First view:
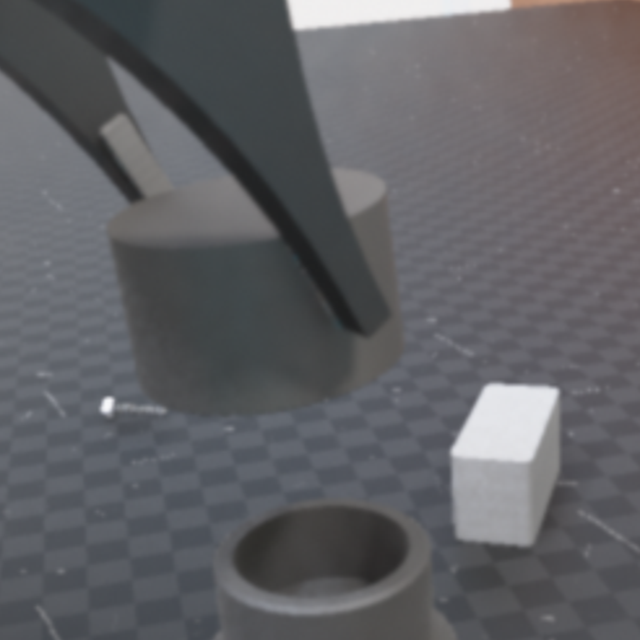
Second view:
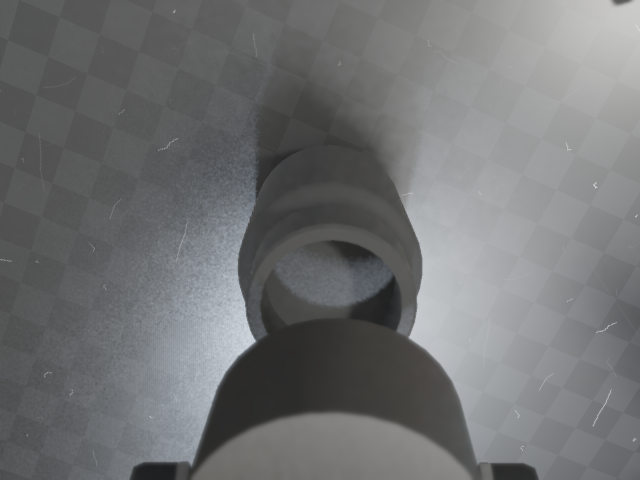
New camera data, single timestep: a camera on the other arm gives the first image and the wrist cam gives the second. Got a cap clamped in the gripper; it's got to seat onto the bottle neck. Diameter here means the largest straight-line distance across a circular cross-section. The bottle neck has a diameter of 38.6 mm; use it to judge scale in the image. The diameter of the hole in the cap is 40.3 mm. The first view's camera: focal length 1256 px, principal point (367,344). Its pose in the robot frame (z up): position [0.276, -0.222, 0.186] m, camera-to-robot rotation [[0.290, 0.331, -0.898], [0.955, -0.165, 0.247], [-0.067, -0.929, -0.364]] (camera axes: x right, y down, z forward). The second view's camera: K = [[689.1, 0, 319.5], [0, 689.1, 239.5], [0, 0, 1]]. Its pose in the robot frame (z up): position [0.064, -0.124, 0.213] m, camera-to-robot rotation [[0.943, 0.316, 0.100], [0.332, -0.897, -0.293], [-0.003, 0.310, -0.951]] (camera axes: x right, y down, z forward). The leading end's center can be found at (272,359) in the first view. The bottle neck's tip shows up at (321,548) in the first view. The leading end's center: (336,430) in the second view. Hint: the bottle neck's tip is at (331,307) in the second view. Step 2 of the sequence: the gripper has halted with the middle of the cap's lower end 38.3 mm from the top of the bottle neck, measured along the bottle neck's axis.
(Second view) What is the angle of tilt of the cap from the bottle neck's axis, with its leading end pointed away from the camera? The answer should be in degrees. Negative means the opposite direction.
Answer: -3
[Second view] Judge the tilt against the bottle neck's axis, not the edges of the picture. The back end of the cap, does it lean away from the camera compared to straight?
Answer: Yes
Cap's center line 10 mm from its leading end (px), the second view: (335,468)
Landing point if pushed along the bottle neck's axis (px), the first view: (293,562)
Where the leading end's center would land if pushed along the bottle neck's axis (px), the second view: (333,333)
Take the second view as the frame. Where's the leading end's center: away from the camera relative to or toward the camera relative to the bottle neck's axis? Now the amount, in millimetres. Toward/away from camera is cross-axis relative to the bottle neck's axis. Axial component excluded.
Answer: Away, 6 mm
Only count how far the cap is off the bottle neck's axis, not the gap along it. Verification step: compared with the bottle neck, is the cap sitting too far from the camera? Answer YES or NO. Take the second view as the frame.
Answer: YES
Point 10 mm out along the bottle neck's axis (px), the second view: (331,326)
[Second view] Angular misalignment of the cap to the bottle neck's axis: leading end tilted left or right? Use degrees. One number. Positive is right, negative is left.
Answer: 2
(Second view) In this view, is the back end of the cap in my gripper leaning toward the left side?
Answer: Yes
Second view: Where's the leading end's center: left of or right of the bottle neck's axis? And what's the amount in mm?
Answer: 0 mm
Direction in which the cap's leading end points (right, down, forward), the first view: [0.12, 0.92, 0.36]
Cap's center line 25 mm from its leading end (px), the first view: (248,212)
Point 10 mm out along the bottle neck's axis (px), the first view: (316,499)
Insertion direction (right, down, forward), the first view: [0.07, 0.93, 0.36]
